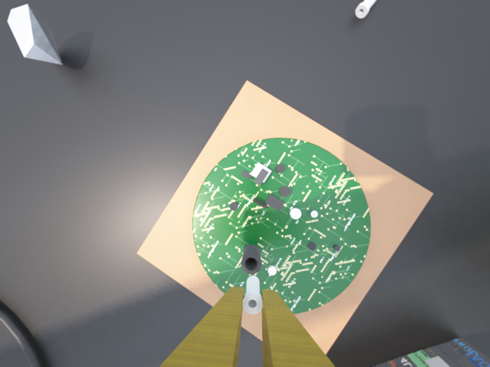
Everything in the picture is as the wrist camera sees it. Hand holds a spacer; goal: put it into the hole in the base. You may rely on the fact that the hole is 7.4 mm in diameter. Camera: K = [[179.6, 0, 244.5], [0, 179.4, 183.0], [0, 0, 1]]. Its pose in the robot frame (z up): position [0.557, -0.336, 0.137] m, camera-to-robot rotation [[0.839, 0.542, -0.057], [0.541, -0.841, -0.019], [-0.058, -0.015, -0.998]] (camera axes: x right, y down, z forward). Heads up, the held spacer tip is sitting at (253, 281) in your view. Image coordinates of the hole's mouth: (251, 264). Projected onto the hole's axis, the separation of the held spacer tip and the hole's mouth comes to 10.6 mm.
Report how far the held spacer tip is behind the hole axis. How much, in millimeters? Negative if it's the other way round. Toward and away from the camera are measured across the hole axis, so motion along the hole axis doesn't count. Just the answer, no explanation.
4
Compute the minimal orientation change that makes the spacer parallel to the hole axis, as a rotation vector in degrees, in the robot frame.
[0, 0, 0]
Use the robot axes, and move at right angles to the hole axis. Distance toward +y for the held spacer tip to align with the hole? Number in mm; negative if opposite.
3
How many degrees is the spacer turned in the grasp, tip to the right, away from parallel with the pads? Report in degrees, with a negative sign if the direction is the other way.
0
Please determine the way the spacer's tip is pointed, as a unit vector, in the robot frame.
[0.00, 0.00, -1.00]
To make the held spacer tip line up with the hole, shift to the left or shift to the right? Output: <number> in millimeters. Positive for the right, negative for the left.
-1
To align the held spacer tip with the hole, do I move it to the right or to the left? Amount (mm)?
left, 1 mm
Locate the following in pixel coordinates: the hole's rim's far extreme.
(250, 270)
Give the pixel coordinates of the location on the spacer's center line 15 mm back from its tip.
(252, 300)
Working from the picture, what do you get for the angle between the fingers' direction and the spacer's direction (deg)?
0 degrees
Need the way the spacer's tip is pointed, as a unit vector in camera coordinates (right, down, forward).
[0.06, 0.01, 1.00]
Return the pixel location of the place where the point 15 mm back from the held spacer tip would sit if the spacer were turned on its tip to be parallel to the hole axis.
(252, 300)
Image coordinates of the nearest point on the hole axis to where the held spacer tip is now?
(250, 273)
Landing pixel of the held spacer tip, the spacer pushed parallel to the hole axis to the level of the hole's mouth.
(253, 272)
